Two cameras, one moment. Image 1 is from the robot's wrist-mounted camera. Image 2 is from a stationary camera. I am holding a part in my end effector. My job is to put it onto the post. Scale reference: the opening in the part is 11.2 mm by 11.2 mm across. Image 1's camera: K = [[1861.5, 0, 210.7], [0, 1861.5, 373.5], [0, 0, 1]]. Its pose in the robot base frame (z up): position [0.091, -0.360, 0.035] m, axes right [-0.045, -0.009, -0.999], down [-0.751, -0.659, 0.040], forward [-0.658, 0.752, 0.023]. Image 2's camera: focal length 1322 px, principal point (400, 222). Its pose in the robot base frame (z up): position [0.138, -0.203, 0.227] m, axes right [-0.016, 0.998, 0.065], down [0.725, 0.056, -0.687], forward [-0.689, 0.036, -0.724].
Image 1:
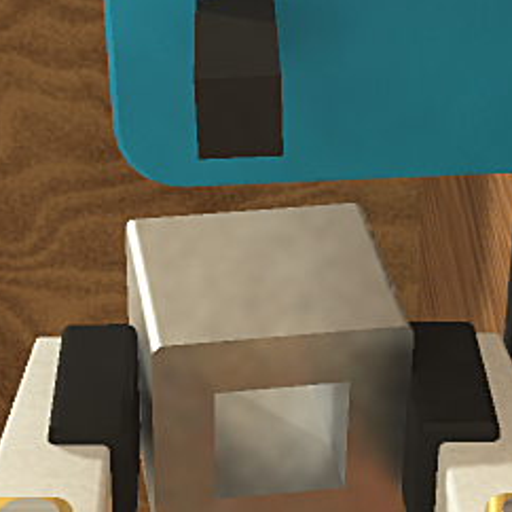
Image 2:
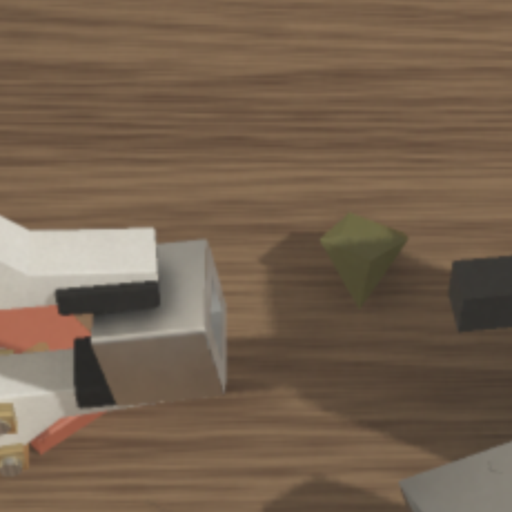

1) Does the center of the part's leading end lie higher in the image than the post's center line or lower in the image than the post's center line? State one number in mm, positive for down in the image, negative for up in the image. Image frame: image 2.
0
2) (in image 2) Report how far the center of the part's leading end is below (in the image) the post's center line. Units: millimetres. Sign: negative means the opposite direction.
0
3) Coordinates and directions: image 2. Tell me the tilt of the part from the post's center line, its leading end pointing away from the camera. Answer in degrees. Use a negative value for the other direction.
-10
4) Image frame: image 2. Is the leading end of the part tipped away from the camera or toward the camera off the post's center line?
toward
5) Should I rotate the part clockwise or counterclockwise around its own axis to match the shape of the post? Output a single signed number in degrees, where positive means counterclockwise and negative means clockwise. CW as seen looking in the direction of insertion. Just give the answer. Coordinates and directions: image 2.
2
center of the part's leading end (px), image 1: (244, 309)
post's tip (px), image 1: (239, 117)
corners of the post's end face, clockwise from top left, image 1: (193, 79), (281, 75), (283, 155), (198, 159)
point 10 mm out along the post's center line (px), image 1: (240, 153)
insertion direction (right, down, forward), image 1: [0.00, -0.51, 0.86]
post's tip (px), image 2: (455, 296)
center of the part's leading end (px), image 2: (216, 317)
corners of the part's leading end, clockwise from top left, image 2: (207, 236), (226, 306), (225, 398), (204, 330)
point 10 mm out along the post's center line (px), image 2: (403, 301)
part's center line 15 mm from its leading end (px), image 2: (135, 325)
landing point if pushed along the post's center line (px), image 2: (455, 295)
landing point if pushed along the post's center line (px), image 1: (237, 119)
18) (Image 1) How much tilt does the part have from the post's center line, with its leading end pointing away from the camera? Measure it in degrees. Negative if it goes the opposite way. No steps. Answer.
-6
